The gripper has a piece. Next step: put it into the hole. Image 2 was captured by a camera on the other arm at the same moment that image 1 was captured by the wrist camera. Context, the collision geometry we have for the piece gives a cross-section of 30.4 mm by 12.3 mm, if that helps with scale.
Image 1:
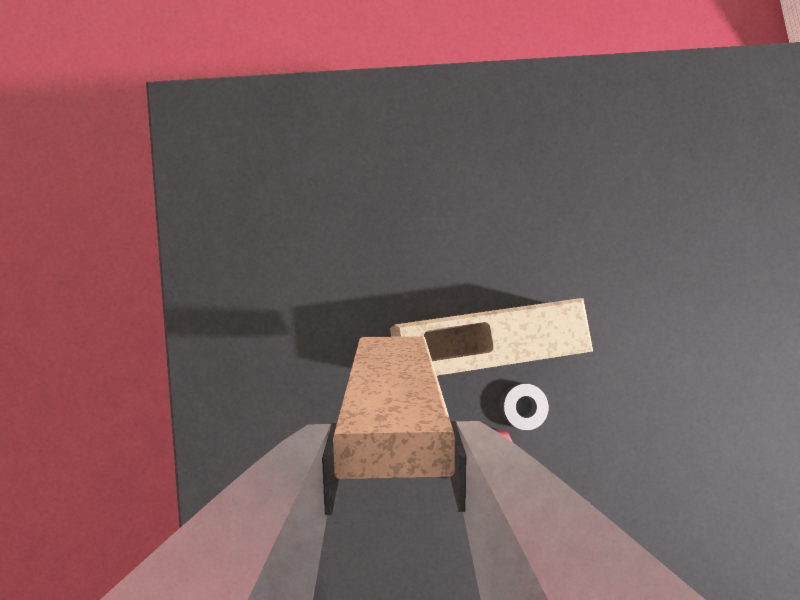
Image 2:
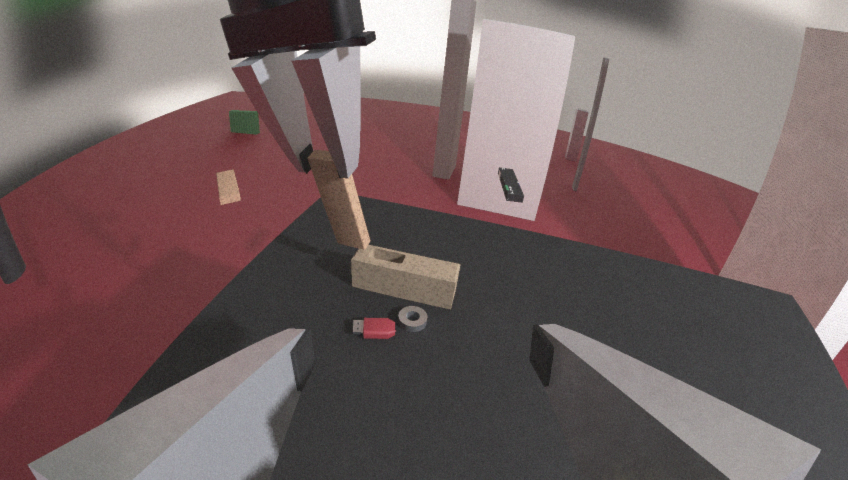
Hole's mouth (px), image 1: (458, 341)
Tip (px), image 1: (392, 349)
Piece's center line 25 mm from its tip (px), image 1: (392, 366)
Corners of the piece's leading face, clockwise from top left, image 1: (359, 337), (425, 336), (425, 361), (360, 362)
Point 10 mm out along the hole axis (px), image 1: (463, 340)
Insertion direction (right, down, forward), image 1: [-0.09, 0.10, 0.99]
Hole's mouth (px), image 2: (386, 255)
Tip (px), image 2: (353, 241)
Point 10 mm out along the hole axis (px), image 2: (387, 246)
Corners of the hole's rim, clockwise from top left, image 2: (372, 247), (406, 254), (401, 264), (367, 256)
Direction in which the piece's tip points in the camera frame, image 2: [0.08, 0.68, 0.73]
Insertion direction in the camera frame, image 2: [-0.09, 0.83, 0.55]
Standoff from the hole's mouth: 7 mm
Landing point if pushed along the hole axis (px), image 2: (353, 247)
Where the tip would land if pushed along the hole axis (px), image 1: (391, 349)
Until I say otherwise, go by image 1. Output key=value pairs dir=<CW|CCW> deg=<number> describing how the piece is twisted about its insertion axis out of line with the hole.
dir=CW deg=7
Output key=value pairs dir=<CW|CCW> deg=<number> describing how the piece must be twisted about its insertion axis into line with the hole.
dir=CCW deg=7
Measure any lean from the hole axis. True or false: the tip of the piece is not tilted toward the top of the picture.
False
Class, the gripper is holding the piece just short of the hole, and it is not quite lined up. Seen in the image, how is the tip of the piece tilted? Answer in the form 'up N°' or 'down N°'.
up 16°
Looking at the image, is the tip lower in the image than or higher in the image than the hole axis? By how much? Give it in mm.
4 mm lower
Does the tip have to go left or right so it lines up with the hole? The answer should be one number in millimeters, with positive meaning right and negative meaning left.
33
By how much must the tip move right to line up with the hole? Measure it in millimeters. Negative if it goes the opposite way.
33
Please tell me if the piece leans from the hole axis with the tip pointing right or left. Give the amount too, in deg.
4° right
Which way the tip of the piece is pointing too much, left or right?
It points too much to the right.
